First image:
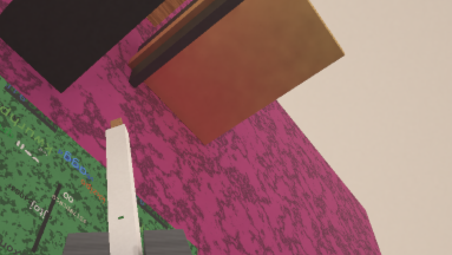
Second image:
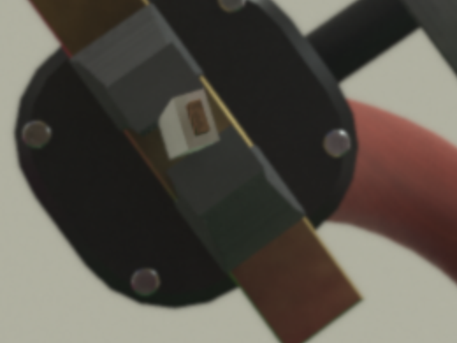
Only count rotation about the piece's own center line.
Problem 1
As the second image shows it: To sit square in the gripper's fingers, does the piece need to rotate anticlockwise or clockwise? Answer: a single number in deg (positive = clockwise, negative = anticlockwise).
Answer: -18.4

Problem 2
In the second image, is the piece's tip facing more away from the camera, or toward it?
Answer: toward

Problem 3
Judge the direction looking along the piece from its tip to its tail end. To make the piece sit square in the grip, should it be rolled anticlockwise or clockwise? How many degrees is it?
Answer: 18.4° anticlockwise
